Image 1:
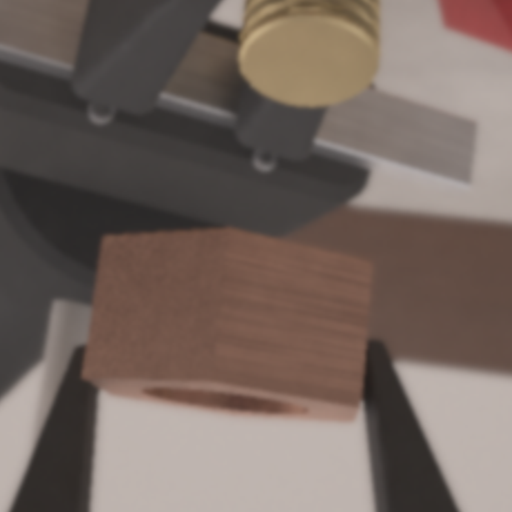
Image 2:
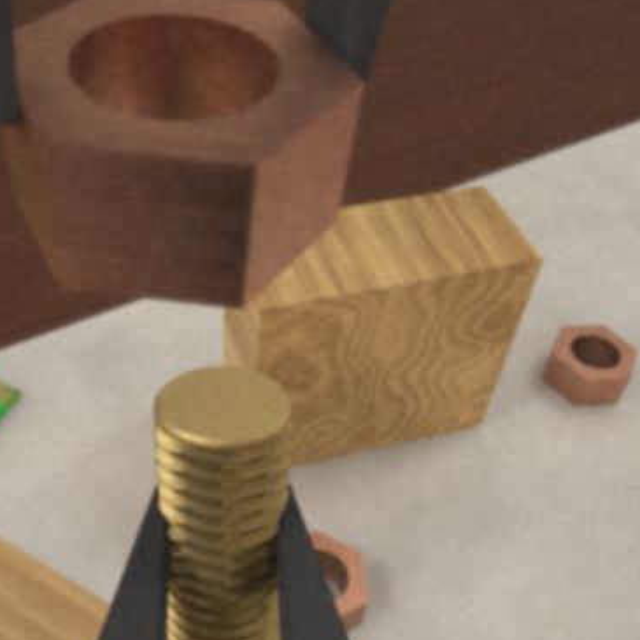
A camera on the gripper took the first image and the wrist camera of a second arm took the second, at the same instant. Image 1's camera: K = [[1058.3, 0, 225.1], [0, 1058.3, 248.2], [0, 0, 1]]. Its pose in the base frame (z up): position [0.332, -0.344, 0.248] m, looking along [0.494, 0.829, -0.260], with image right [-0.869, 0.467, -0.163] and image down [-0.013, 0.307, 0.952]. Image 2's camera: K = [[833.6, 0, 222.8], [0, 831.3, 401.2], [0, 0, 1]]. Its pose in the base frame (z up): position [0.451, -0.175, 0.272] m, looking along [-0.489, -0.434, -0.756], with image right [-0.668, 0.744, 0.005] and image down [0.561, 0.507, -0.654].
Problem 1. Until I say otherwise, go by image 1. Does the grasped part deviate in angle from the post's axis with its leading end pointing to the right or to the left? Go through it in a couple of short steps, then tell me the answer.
Leading end at [241, 267]
10 mm back along its center line: [232, 345]
If it were straight, that would be at [235, 339]
The difference has a component of 3.9 px to the left
At about 8.16 px/mm, that's 3.9 / 8.16 = 0.5 mm
Its back end leans asin(0.5 / 10) = 3° that way, so its leading end points to the right
Answer: right
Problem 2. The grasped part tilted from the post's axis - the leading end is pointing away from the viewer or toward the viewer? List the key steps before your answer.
If it were straight, the grasped part would be seen about 62° from end-on
It's seen about 77° from end-on
Its back end leans 77 - 62 = 15° away from the viewer, so its leading end points toward the viewer
Answer: toward
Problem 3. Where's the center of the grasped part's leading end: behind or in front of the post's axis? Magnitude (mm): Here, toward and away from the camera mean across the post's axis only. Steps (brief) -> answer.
Image 1: leading end at [241, 267], post at [309, 66]
Image 2: leading end at [173, 206], post at [222, 400]
Let g be the gap along the axis, d the offset away from image 1's camera, and s the offset to the right in image 1
s ≈ -7.2 mm
In image 1 it looks 25.2 mm out along the axis: 0.77 g + 0.63 d + 0.02 s = 25.2
In image 2 it looks 22.0 mm out along the axis: 0.83 g - 0.52 d + 0.21 s = 22.0
Solving: g = 30.3 mm, d = 3.2 mm
Answer: behind, 3.2 mm
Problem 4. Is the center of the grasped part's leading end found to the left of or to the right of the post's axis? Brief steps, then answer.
Leading end at [241, 267], post at [309, 66]
Gap along the axis ≈ 30.3 mm
Pushed straight on, it lands at [256, 76]
Its miss has a component of 52.0 px to the left
Scale that way ≈ 7.22 px/mm
Offset = 52.0 / 7.22 = 7.2 mm
Answer: left
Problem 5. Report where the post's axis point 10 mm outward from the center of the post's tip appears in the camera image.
[306, 125]
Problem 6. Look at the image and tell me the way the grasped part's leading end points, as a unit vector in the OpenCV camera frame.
[0.12, -0.96, 0.24]
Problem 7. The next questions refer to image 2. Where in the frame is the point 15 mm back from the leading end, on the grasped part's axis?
[174, 82]
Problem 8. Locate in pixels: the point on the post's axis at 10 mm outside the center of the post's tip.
[222, 337]
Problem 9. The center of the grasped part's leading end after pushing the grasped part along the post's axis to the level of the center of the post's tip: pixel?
[181, 423]
